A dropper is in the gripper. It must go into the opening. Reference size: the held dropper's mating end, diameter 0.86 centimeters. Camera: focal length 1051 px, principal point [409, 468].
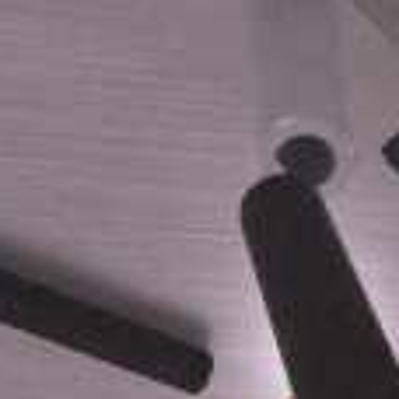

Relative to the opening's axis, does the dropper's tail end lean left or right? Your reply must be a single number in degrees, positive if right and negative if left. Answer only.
8

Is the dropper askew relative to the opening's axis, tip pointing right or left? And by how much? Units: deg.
left, 8°

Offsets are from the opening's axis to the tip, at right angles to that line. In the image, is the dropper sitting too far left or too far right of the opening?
Left

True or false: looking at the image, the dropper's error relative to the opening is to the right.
False

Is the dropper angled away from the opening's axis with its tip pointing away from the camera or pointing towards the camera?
away

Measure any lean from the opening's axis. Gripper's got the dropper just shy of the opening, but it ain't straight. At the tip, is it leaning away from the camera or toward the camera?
Away

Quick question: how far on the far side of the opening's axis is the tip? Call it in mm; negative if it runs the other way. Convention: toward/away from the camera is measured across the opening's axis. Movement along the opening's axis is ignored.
-5.6
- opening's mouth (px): [305, 162]
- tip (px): [253, 139]
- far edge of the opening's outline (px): [306, 188]
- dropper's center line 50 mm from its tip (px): [304, 272]
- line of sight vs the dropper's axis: 22°
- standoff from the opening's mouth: 1.2 mm
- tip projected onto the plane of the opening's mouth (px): [253, 135]
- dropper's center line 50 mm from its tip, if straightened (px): [259, 326]
